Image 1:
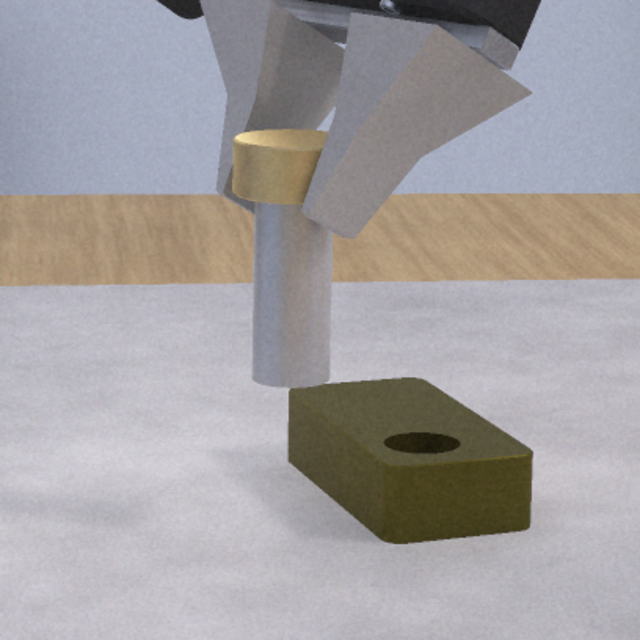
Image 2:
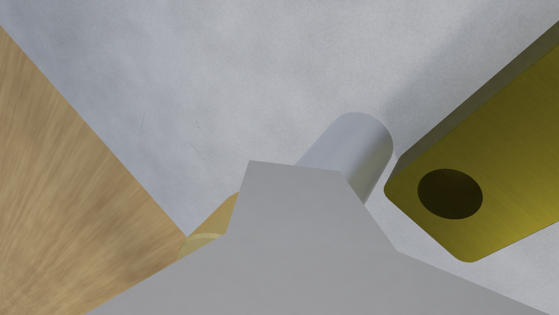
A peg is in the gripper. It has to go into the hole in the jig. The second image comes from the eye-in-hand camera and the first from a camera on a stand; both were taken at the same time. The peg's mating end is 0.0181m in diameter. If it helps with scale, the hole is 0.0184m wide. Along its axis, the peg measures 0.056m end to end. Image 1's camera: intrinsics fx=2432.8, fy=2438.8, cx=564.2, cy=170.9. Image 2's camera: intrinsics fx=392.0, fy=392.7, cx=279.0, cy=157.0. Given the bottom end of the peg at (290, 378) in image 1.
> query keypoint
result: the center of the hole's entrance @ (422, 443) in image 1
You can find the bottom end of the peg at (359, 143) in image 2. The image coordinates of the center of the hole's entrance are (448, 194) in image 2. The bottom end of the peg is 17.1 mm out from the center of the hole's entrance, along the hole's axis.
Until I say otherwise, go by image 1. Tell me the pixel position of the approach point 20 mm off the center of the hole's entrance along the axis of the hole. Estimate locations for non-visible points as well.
(424, 361)
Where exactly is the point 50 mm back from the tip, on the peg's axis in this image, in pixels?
(294, 166)
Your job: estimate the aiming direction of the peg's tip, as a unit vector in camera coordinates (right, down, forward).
[-0.04, 0.99, 0.17]
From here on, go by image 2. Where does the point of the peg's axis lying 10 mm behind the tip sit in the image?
(345, 161)
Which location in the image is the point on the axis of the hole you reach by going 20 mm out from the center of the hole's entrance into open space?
(436, 237)
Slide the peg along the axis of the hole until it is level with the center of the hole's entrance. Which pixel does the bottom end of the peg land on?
(378, 116)
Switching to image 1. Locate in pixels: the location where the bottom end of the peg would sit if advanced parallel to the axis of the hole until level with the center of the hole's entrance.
(289, 449)
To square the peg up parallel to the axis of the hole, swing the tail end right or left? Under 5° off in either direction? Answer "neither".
neither
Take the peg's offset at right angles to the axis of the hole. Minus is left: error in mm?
-31.2 mm
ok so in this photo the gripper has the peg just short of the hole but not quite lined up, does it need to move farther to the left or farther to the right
farther to the right
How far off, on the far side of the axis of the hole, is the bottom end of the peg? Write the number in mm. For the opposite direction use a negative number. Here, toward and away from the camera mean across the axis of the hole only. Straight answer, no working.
-7.0
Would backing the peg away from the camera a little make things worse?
No
